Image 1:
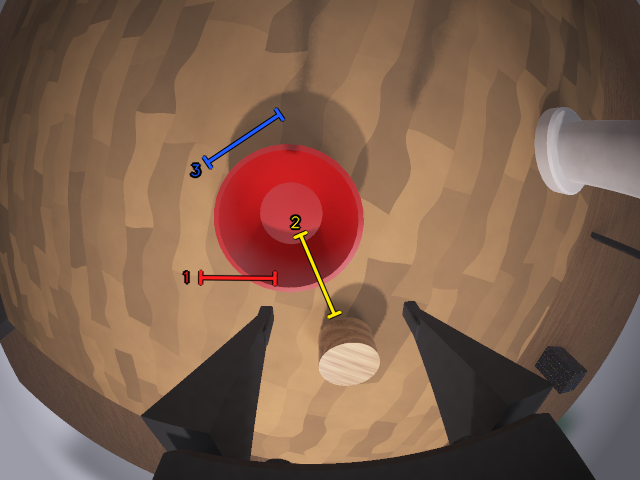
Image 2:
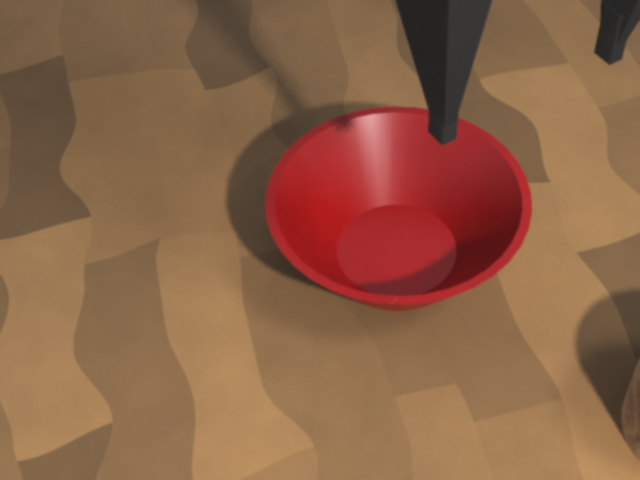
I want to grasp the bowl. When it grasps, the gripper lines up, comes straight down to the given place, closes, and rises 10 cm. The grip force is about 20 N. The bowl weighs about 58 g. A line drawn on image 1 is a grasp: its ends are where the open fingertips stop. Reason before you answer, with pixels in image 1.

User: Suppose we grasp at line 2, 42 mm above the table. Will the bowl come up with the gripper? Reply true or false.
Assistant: Open fingertips: (300, 234) and (334, 314)
Way in: clear.
Between the pads: nothing. They close 8 mm short of it.
Answer: false
